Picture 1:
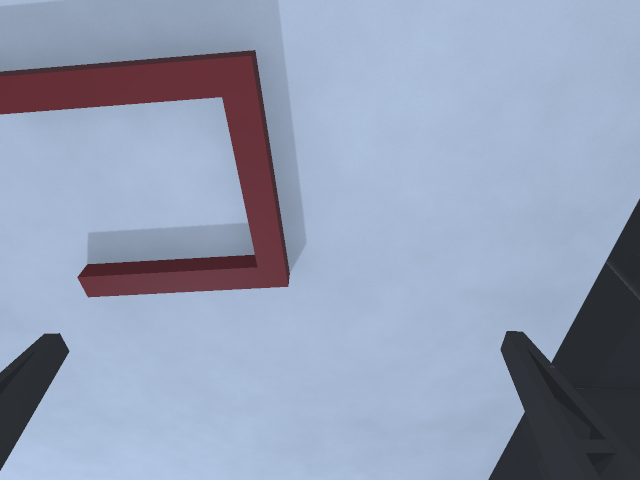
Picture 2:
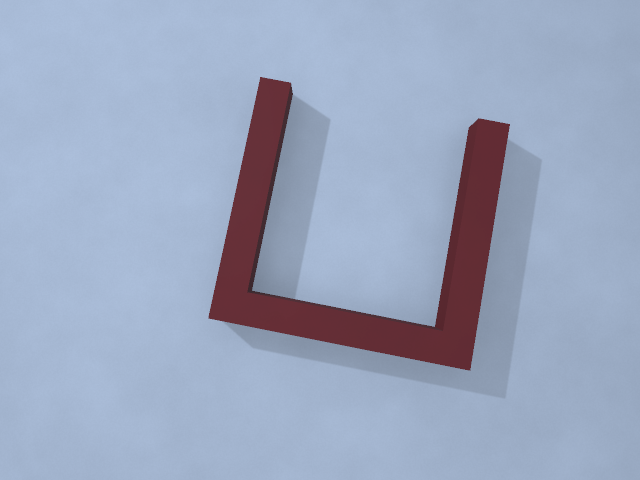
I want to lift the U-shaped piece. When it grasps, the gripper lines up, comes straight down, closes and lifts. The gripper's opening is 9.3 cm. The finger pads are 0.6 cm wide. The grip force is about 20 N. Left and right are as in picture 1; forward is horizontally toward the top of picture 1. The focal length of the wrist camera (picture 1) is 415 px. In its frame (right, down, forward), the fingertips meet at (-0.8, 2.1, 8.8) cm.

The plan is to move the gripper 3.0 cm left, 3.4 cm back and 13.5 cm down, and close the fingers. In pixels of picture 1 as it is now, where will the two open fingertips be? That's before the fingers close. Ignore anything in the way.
(162, 188) and (338, 186)

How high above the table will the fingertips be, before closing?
0.6 cm

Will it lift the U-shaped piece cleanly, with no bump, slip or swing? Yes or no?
Yes

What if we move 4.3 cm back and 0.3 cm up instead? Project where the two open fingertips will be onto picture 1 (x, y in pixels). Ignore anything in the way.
(115, 461) and (466, 462)

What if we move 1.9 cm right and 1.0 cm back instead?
(164, 373) and (578, 372)

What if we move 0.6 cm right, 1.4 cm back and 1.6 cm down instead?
(137, 331) and (492, 329)

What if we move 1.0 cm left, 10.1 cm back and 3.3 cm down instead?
(166, 445) and (389, 445)
